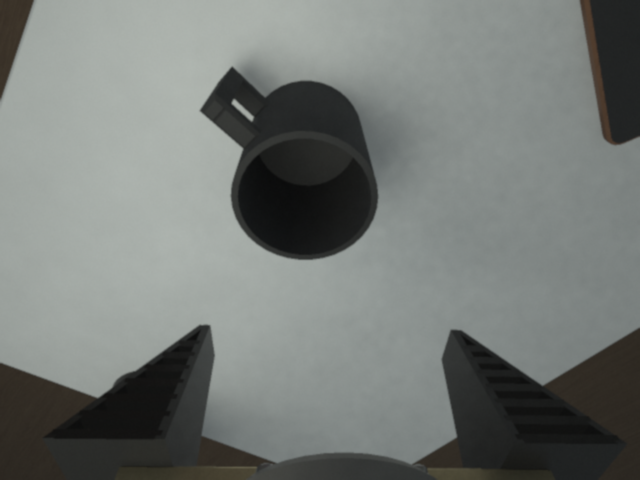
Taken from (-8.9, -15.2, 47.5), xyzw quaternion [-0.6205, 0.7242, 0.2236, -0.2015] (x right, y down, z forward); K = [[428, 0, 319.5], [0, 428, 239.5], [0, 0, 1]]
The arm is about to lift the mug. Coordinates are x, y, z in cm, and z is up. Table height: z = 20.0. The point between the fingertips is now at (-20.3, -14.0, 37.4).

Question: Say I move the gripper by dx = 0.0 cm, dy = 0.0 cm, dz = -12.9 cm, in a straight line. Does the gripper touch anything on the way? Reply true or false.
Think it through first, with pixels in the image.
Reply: Path of the gripper's tip: (330, 342) to (322, 175)
Height above the table: 17.4 cm to 4.4 cm
After 8.8 cm, a finger hits the mug at (237, 196).
Answer: true
